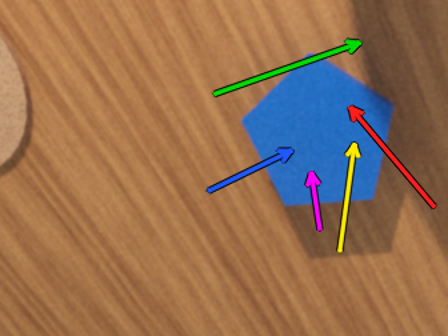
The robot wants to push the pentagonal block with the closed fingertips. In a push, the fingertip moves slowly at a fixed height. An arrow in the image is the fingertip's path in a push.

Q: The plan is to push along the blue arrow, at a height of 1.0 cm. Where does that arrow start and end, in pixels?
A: From (209, 190) to (290, 150)

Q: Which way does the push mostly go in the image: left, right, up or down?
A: right

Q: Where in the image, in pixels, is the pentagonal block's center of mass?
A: (324, 136)

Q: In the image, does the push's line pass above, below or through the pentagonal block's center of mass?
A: Through it

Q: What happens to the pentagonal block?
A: It slides along with almost no turn.
